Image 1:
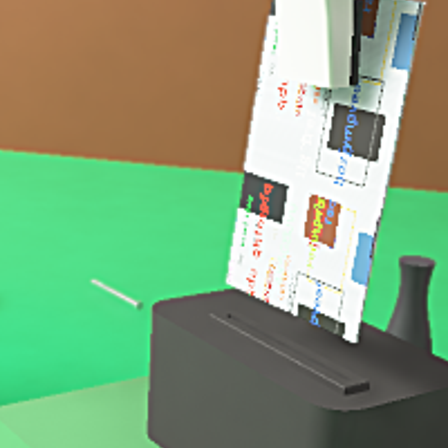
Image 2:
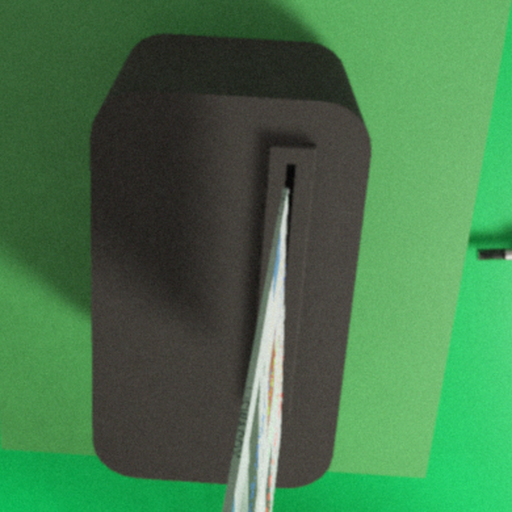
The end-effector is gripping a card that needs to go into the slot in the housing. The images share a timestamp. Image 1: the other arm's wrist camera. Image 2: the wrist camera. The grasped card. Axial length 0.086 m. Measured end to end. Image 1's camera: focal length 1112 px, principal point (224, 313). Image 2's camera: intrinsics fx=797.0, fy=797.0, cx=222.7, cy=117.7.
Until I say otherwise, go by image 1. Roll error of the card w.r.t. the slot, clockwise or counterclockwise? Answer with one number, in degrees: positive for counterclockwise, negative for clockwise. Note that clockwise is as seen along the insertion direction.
3

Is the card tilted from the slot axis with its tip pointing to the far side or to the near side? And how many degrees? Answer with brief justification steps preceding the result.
If it were straight, the card would be seen about 71° from end-on
It's seen about 75° from end-on
Its rear end leans 75 - 71 = 4° to the far side, so its tip points to the near side
So: near side, 4°
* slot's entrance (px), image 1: (284, 345)
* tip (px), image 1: (287, 311)
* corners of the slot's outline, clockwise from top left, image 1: (226, 316), (231, 315), (350, 378), (345, 379)
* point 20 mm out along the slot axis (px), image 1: (290, 277)
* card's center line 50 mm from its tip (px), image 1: (319, 131)
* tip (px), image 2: (281, 318)
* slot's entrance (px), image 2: (280, 289)
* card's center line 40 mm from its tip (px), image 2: (258, 479)
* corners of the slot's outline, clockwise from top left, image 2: (286, 166), (296, 166), (274, 399), (266, 398)
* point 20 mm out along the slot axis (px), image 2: (283, 351)
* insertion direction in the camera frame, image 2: [0.04, -0.35, 0.94]
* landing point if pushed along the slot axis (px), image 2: (279, 289)
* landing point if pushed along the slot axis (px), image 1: (284, 345)

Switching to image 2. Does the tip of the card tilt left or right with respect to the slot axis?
right

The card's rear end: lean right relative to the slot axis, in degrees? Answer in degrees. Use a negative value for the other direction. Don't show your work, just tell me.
-6

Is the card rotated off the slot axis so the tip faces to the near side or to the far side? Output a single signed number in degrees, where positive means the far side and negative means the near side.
1
